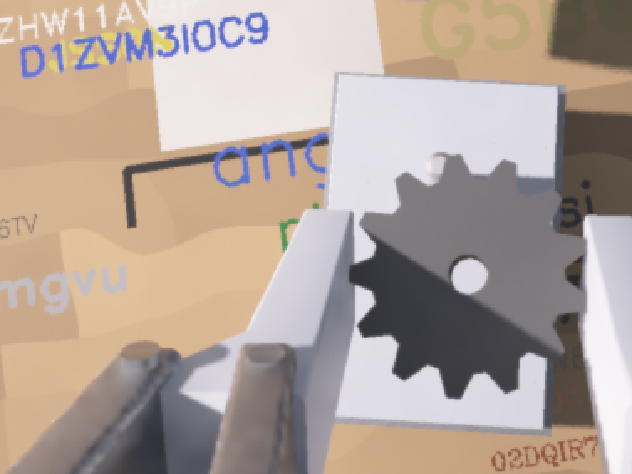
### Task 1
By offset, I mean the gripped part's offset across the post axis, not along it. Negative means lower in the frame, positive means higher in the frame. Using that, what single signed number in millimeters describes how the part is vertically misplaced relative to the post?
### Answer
-23 mm

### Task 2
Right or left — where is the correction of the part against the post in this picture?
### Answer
Left
